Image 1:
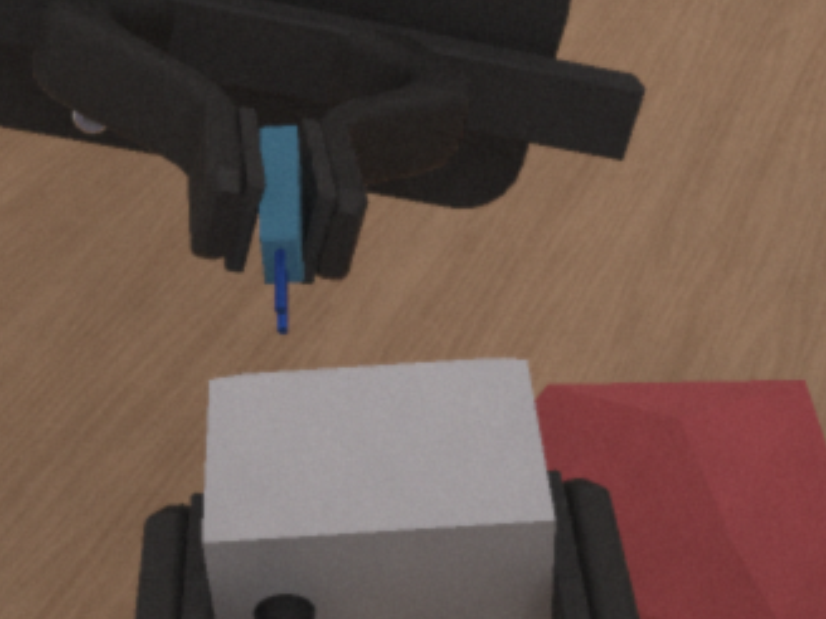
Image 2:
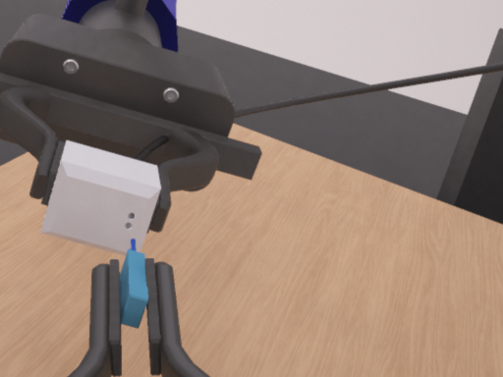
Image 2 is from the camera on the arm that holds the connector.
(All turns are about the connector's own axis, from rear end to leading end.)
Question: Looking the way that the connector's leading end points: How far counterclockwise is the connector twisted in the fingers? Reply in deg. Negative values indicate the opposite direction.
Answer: -19
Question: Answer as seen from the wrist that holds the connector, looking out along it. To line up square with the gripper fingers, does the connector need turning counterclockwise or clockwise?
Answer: counterclockwise
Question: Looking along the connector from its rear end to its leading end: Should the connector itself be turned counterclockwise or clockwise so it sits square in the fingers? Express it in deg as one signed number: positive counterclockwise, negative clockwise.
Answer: 19
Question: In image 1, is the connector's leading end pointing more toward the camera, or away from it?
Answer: toward
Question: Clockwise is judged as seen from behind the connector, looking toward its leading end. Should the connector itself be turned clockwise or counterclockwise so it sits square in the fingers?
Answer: counterclockwise
